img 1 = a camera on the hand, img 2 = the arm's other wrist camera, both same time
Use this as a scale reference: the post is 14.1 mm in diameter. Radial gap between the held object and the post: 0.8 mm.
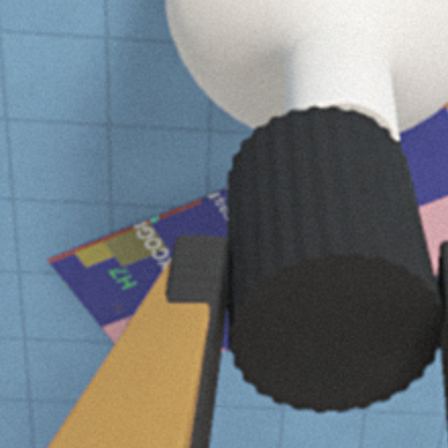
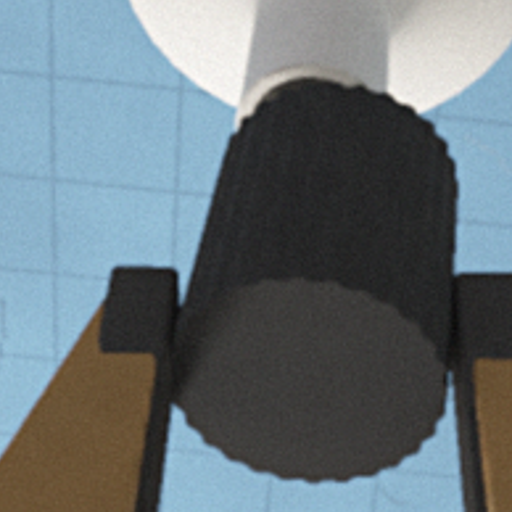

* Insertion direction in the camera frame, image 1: [-0.05, -0.55, 0.83]
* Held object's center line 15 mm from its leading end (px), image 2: (321, 293)
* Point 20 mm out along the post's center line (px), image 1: (348, 256)
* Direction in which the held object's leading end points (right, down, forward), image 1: [-0.11, -0.55, 0.83]
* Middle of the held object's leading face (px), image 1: (318, 182)
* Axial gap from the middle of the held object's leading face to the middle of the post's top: 7.3 mm
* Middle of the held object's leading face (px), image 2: (339, 181)
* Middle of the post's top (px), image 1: (341, 149)
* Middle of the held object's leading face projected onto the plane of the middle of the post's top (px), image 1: (317, 146)
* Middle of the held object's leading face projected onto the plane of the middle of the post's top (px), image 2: (342, 134)
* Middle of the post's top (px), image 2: (311, 129)
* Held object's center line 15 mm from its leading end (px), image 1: (329, 266)
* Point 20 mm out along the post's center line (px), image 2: (297, 267)
